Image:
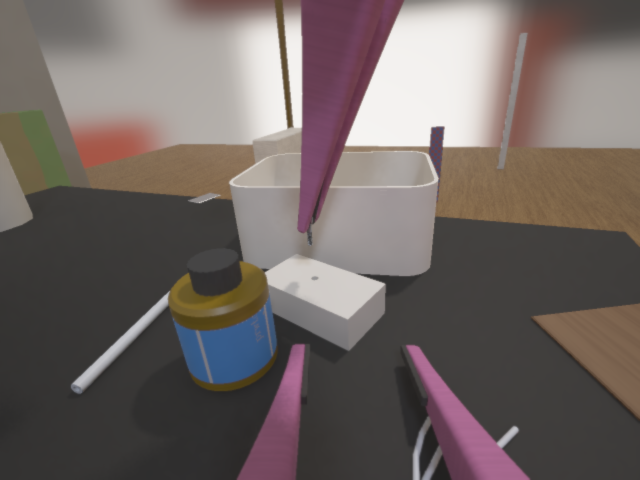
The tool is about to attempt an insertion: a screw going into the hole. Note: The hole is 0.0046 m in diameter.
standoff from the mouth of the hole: 22.4 mm
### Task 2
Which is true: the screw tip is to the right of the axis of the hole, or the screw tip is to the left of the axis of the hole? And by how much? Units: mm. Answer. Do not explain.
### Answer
1.1 mm left
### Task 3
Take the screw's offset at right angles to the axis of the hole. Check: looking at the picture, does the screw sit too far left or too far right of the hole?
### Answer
Too far left
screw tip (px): [310, 244]
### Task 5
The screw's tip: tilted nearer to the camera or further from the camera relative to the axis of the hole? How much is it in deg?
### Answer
Hard to tell from this view: somewhere between 8° nearer and 20° further. A closer look or another angle would help.
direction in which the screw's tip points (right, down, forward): [0.06, 0.90, 0.43]
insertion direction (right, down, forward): [0.06, 0.90, 0.43]
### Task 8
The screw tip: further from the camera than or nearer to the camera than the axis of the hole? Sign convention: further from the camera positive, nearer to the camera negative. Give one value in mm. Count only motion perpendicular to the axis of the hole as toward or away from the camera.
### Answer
0.6
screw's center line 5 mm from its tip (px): [309, 236]
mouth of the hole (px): [314, 278]
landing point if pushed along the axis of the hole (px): [313, 277]
